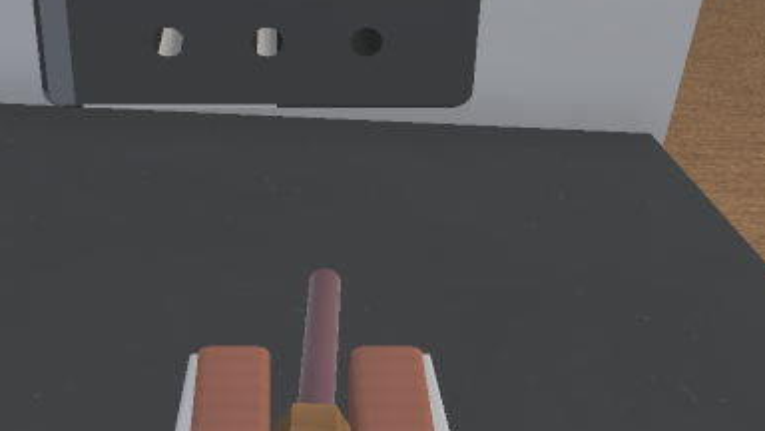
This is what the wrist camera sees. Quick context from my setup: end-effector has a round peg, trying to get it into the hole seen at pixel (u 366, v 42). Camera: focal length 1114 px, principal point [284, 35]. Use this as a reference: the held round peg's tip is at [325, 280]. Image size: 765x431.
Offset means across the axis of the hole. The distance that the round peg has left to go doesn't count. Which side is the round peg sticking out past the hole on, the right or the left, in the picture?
left

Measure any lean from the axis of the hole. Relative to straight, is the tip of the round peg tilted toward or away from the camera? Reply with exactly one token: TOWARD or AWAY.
AWAY

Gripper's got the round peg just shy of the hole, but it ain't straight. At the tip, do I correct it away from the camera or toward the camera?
Toward

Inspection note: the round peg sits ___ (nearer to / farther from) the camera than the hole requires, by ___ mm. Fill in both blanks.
Farther from, 28.4 mm

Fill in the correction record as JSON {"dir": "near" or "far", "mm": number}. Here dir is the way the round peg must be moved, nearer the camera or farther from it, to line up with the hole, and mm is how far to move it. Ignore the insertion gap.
{"dir": "near", "mm": 28.4}

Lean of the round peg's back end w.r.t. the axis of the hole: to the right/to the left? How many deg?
4 deg left

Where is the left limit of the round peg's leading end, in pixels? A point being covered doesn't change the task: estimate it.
[313, 280]

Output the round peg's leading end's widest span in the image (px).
24

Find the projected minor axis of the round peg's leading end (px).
21

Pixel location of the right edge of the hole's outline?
[382, 40]

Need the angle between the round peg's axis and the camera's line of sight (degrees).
32

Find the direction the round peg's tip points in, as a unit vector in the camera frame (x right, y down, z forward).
[0.07, -0.33, 0.94]

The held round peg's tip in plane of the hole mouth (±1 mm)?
no

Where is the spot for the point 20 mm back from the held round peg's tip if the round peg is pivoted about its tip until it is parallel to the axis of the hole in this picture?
[330, 375]

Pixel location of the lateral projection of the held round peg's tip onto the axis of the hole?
[376, 110]
